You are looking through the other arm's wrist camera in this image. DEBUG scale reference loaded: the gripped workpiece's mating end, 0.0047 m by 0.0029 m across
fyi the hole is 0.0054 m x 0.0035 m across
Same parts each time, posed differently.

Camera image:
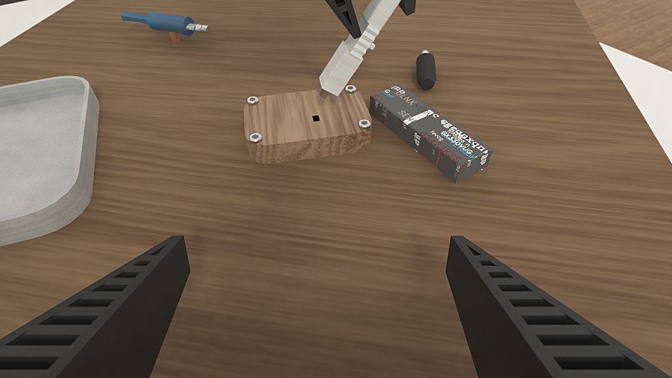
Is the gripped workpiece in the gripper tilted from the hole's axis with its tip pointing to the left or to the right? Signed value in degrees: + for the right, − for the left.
-34

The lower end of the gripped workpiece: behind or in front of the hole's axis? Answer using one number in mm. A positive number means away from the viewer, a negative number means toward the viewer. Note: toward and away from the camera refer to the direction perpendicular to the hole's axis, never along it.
3.3

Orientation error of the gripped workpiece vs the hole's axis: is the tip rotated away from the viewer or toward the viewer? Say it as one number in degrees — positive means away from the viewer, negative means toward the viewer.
-5

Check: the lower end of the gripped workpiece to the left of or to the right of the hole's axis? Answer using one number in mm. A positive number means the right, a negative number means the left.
4.0

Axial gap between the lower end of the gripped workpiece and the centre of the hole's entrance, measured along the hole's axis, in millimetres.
11.8 mm

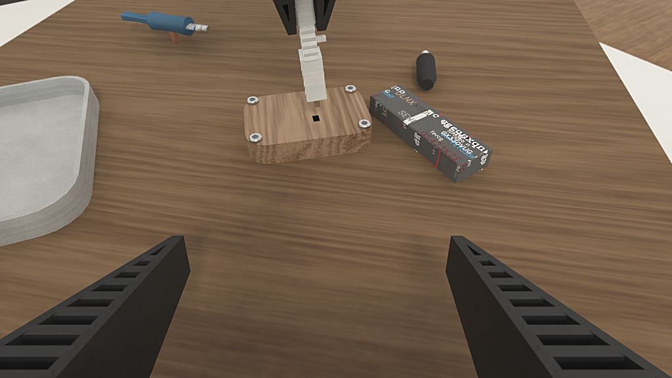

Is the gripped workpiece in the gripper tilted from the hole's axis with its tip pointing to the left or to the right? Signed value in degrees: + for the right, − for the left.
4

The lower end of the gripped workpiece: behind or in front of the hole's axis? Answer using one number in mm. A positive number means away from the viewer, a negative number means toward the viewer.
-1.8

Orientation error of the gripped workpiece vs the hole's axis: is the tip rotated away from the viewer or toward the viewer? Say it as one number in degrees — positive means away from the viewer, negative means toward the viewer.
0

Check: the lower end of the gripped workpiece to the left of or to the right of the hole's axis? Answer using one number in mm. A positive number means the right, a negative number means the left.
1.0

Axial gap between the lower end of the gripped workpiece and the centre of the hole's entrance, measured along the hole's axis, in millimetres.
10.0 mm
